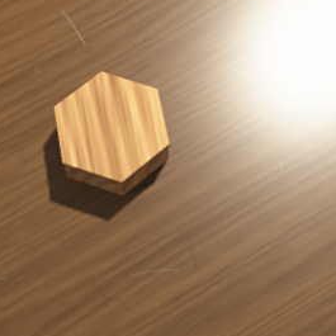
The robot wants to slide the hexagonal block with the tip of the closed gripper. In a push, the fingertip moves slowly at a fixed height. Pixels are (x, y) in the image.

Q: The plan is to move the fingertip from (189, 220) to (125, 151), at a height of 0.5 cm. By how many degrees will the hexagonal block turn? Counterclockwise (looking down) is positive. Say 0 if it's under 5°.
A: 0
